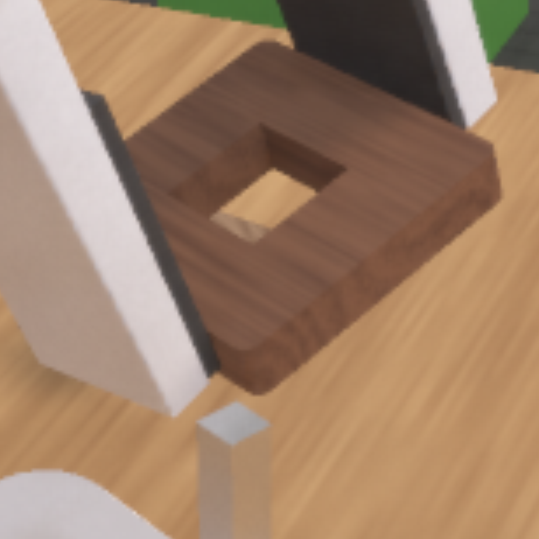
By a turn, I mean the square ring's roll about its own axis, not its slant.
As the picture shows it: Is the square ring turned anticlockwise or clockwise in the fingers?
Clockwise
